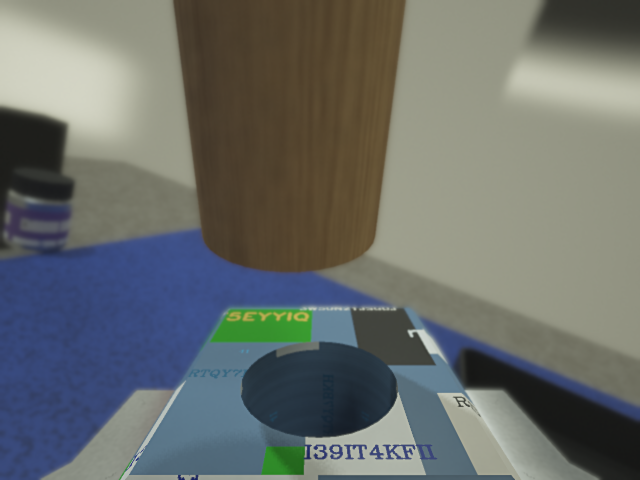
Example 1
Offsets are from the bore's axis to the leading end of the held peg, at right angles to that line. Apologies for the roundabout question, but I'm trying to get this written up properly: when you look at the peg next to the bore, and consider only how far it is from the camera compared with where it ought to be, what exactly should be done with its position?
Move it farther from the camera

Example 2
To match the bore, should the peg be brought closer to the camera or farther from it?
Farther

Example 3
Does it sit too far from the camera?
No.

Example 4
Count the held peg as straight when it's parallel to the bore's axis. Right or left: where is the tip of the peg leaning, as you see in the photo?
left

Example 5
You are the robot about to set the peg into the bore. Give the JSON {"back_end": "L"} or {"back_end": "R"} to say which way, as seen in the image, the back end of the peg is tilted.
{"back_end": "R"}

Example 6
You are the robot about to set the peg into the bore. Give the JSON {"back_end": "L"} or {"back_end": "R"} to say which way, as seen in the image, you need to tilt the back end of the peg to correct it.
{"back_end": "L"}

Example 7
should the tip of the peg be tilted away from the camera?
no

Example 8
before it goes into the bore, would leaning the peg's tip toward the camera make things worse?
no

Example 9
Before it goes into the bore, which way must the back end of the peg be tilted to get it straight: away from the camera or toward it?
The back end must be tilted 15° away from the camera.

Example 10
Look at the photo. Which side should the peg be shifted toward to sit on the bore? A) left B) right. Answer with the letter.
B
